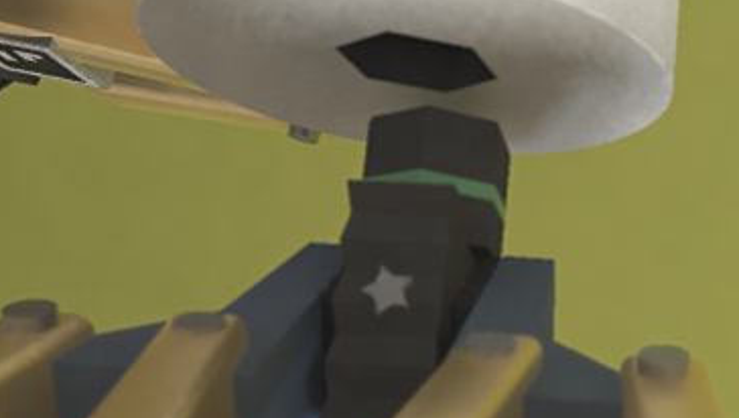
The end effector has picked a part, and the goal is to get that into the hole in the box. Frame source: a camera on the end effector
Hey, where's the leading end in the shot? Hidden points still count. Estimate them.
x=442, y=132
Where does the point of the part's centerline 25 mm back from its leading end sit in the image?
x=419, y=350
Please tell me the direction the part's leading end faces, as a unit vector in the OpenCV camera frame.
[0.05, -0.97, 0.25]
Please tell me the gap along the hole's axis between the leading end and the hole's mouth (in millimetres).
5 mm
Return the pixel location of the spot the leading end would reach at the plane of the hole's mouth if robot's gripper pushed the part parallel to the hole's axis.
x=446, y=93
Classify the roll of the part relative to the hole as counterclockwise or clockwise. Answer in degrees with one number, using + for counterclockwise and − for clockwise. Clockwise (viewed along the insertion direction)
-8.1
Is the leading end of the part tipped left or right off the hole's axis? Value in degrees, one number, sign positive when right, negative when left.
-0.1
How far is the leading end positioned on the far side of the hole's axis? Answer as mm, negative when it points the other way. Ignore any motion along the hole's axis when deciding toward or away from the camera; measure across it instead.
8
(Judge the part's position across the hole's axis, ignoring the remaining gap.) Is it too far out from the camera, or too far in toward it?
Too far out from the camera, 8 mm.
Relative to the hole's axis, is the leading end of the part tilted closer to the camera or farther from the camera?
farther
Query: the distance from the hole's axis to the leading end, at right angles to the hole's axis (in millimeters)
9 mm
